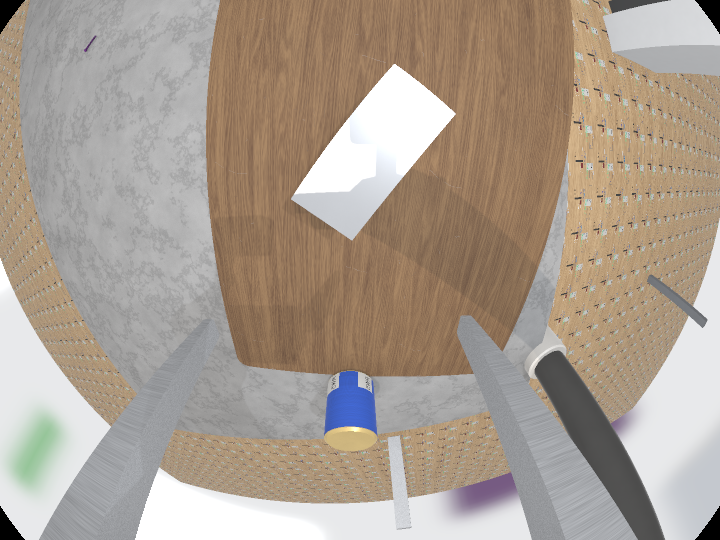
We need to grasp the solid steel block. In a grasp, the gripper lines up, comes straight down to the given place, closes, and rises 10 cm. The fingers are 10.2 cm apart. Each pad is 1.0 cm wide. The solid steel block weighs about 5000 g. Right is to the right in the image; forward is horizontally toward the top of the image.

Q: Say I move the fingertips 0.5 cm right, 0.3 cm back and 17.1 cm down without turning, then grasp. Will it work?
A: No

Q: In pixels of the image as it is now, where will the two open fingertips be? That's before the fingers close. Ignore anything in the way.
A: [298, 218] and [402, 216]

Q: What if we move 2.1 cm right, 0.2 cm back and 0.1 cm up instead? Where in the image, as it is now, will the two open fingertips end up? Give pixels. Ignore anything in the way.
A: [261, 334] and [501, 325]

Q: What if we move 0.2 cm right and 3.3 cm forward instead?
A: [198, 256] and [479, 248]

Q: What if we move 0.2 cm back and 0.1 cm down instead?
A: [218, 330] and [457, 327]

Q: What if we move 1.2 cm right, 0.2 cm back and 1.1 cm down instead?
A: [249, 316] and [473, 310]
